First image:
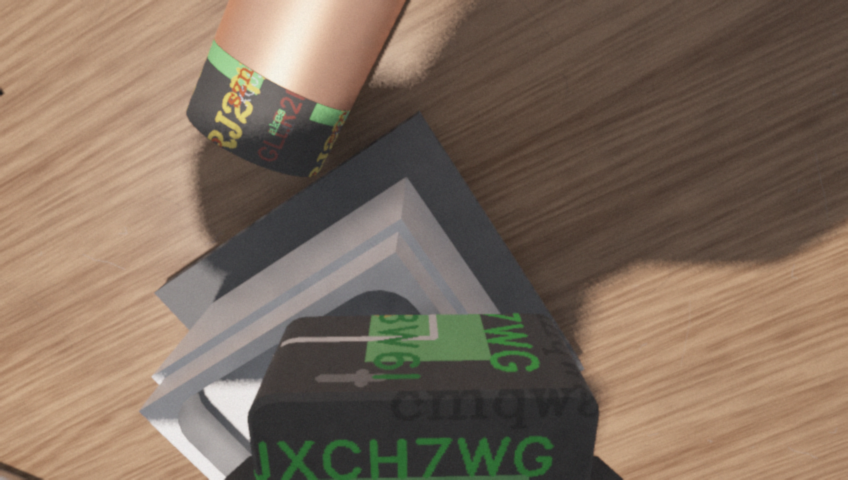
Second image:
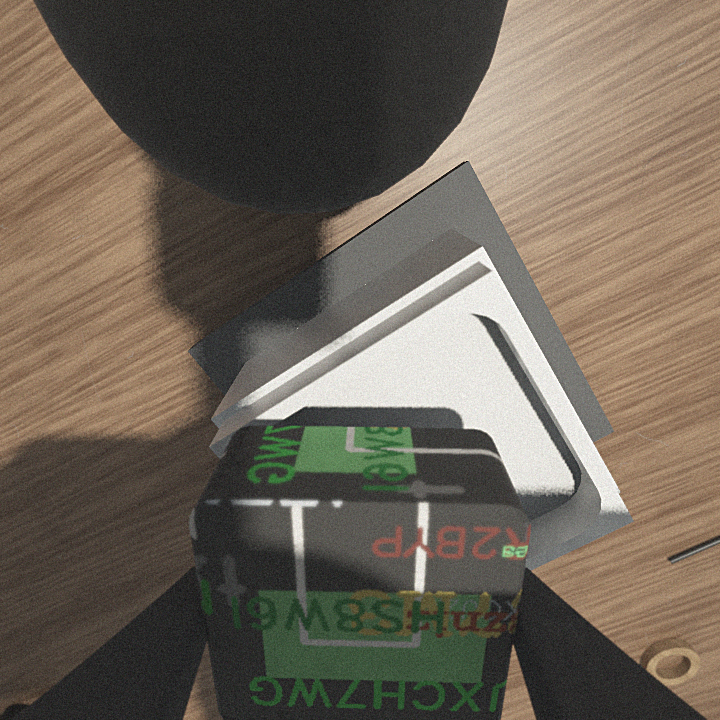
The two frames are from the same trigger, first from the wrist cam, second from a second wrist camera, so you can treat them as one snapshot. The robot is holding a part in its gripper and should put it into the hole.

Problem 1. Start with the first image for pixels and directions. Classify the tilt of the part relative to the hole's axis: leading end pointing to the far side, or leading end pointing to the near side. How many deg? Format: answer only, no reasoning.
far side, 1°
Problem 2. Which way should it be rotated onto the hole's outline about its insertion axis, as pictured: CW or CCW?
CCW
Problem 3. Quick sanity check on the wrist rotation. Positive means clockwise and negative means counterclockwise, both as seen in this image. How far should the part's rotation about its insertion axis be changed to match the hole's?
-33°
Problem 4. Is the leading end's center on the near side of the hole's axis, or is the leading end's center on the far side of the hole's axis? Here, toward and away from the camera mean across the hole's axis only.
near side
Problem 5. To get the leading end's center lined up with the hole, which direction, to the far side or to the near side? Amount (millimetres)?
far side, 10.3 mm
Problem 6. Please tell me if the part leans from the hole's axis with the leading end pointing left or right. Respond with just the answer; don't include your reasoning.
left
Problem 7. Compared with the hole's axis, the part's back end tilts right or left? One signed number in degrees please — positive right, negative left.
2
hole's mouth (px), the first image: x=356, y=446
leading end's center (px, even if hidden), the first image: x=421, y=425
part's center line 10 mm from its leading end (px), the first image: x=422, y=462
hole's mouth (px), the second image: x=428, y=485
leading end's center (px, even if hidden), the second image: x=361, y=532
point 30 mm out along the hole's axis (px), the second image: x=454, y=602
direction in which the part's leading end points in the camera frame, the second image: [0.03, -0.36, 0.93]
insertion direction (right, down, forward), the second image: [0.00, -0.35, 0.94]
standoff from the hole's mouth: 3.9 mm
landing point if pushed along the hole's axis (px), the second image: x=361, y=520
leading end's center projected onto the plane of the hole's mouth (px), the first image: x=421, y=412
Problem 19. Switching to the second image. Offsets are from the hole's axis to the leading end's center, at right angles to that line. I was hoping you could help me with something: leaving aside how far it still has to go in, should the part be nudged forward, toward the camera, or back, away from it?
forward
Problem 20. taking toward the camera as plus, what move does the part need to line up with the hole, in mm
+7.3 mm
